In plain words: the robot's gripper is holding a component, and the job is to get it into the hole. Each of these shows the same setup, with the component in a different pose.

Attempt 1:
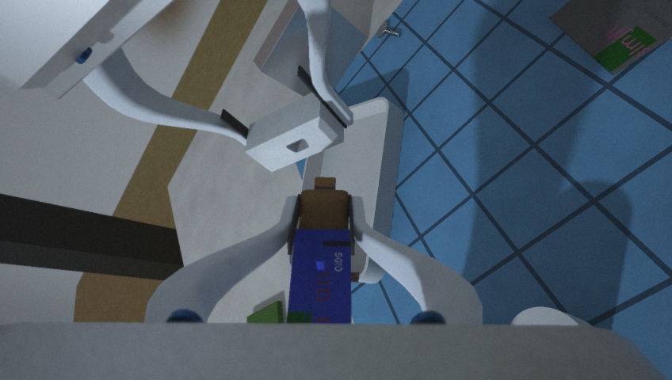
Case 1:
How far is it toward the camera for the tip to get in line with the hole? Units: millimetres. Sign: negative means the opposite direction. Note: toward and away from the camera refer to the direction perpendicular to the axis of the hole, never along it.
5

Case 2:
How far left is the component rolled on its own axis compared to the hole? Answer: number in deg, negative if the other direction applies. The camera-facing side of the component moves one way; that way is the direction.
-33

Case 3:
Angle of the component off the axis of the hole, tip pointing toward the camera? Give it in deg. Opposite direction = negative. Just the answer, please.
-1
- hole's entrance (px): (298, 146)
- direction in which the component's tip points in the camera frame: [0.02, -0.82, 0.57]

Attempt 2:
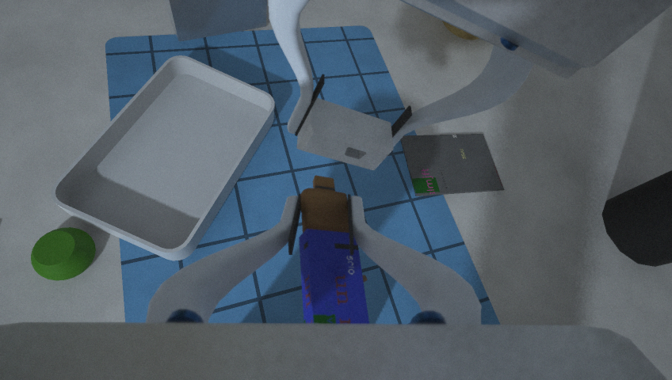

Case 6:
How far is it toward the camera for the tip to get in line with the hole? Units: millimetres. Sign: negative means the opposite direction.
-4

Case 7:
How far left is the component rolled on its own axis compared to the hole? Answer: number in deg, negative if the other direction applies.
-2

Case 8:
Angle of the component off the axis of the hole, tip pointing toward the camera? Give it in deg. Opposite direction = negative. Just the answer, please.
3
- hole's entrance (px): (354, 153)
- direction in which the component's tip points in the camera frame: [-0.11, -0.86, 0.50]

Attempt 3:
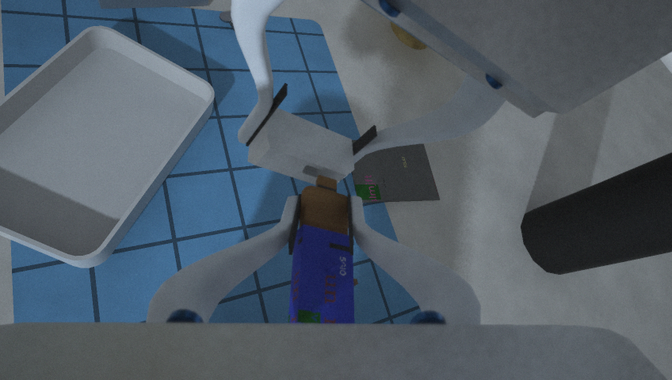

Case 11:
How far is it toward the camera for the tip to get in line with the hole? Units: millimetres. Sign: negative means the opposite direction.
2

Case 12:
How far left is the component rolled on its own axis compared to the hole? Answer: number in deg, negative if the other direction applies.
7

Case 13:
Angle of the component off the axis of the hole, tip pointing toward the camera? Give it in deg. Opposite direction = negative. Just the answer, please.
-2
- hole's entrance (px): (312, 171)
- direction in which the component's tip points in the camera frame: [0.01, -0.84, 0.55]

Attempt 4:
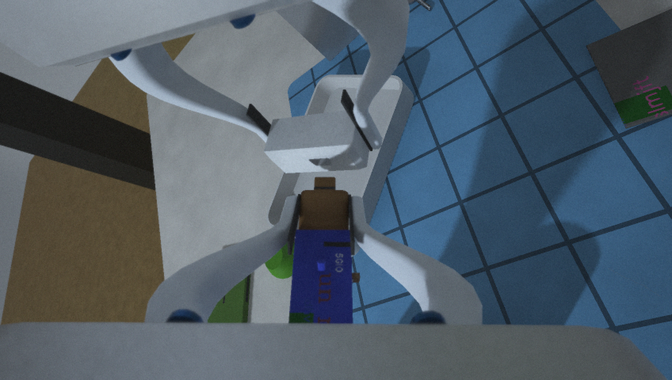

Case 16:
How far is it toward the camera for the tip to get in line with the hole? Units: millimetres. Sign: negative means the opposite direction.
4

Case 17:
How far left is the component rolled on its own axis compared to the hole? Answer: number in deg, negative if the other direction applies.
-22

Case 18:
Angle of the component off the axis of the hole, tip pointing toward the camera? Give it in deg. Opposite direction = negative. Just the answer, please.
-11
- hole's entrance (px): (321, 162)
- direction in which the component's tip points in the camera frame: [0.01, -0.84, 0.55]

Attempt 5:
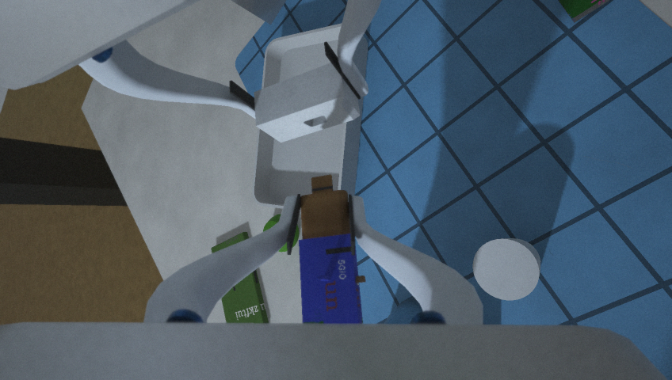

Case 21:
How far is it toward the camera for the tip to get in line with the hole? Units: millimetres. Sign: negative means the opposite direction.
5

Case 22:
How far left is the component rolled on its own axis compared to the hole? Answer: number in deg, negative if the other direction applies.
-9

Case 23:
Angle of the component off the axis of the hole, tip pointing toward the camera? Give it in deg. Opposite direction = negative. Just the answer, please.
0
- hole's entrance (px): (316, 121)
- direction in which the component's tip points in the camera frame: [-0.08, -0.95, 0.31]

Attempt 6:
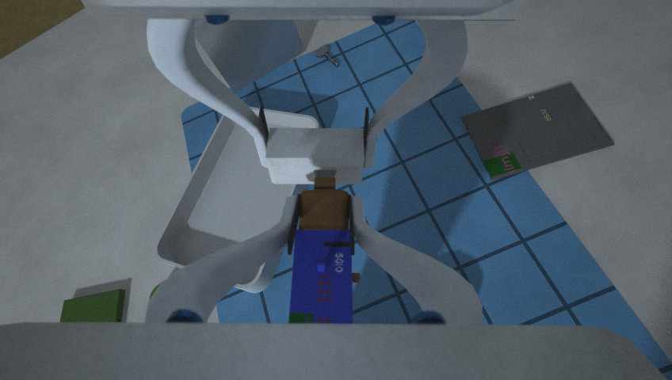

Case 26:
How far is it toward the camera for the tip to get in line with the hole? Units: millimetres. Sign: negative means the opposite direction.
0

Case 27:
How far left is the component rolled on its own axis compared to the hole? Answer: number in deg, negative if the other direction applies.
0

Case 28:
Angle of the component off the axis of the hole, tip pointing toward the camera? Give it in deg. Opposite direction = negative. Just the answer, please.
0
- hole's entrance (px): (325, 173)
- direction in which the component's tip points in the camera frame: [0.01, -0.84, 0.55]
